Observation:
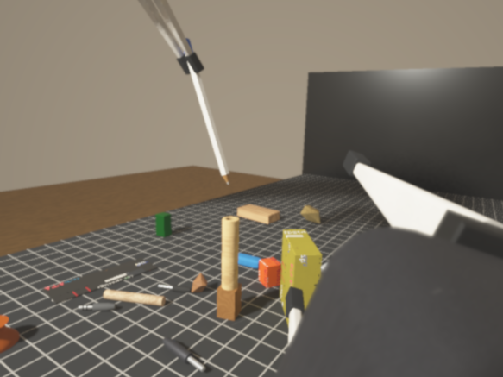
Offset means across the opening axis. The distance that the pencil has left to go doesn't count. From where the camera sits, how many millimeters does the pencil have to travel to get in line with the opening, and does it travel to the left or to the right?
3 mm, to the right
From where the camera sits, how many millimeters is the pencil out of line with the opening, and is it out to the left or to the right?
3 mm, to the left
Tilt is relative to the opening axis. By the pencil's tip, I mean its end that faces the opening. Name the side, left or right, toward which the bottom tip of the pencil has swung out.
right
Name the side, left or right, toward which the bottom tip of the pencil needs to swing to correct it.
left
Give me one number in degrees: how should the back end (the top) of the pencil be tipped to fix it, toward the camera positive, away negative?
+6.6°
